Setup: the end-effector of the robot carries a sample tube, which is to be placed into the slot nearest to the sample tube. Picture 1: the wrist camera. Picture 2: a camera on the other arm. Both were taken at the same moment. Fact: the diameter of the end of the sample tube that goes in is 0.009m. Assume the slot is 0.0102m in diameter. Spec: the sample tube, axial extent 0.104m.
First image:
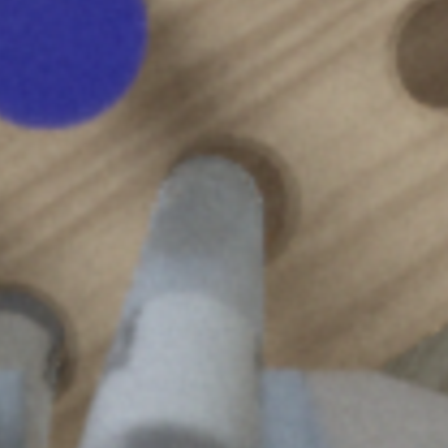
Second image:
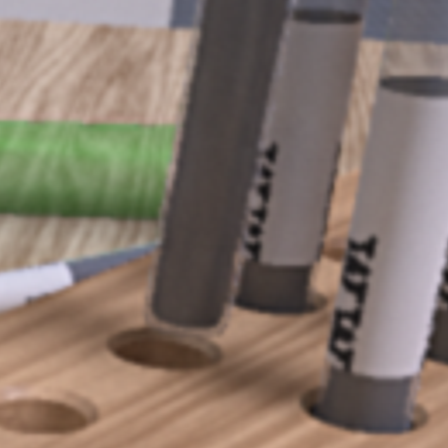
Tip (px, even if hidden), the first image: x=209, y=207
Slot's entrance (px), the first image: x=229, y=205
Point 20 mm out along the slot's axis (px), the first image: x=242, y=249
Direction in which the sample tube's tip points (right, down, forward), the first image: [0.05, -0.24, 0.97]
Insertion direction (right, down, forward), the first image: [-0.01, -0.22, 0.98]
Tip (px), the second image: x=184, y=325
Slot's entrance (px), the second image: x=163, y=348
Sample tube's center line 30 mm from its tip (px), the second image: x=241, y=28
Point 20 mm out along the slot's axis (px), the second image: x=189, y=160
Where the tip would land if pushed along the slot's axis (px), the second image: x=181, y=347
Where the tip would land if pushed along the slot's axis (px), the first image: x=208, y=203
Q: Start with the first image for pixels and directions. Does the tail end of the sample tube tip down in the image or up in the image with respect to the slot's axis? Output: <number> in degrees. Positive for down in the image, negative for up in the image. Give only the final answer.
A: 1
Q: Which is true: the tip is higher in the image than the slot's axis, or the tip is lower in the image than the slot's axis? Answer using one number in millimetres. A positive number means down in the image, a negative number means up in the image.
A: -0.2
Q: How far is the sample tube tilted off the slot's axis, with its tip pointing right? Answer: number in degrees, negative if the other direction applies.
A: 4
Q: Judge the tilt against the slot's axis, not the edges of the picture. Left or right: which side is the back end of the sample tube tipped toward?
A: Left
